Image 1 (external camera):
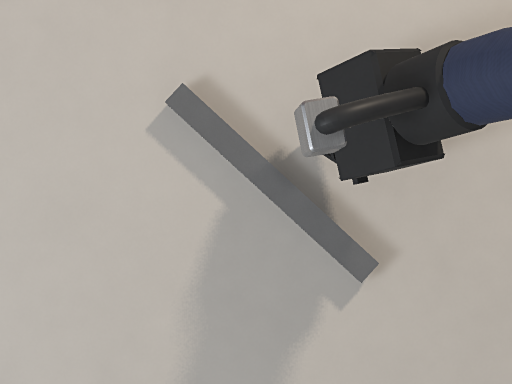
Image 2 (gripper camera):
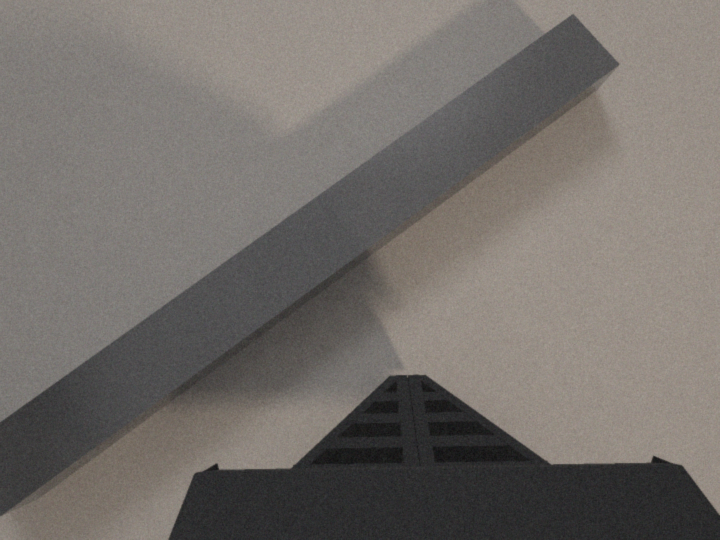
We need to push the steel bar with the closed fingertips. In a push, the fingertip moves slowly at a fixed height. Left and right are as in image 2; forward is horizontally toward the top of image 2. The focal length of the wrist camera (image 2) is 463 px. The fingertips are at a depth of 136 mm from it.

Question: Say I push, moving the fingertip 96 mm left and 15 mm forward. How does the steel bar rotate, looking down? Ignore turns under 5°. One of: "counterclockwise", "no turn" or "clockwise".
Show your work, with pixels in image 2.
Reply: The push goes from [407, 383] to [88, 331].
In image 2, it goes mostly left.
The center of mass is at [309, 252].
The push's line passes below the center of mass.
Pushing left, below the center of mass, turns it clockwise.
Answer: clockwise
